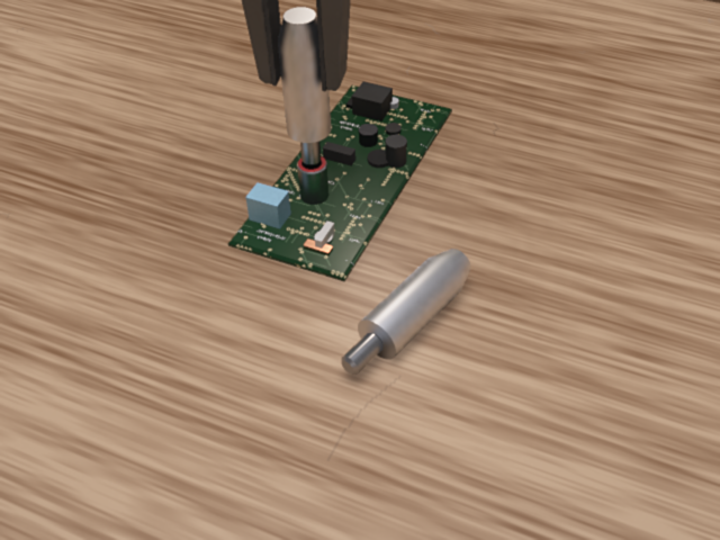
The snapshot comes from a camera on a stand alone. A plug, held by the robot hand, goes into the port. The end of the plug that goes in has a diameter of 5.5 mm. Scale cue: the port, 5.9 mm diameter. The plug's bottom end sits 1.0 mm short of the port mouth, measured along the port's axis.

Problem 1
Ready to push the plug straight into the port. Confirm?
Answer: Yes. It's lined up and straight, so slide it straight in.

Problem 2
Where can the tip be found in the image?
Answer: (311, 160)

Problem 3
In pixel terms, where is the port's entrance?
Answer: (311, 163)

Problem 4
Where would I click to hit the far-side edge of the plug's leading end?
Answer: (311, 156)

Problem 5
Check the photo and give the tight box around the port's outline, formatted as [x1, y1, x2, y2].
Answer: [301, 156, 322, 169]

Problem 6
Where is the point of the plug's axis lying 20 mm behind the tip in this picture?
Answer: (306, 101)

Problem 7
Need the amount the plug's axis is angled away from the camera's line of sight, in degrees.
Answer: 51

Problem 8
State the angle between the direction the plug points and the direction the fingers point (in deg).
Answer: 0

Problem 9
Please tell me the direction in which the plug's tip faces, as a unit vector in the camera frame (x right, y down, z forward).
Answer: [0.03, 0.70, 0.72]

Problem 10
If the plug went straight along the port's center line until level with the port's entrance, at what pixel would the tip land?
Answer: (311, 163)
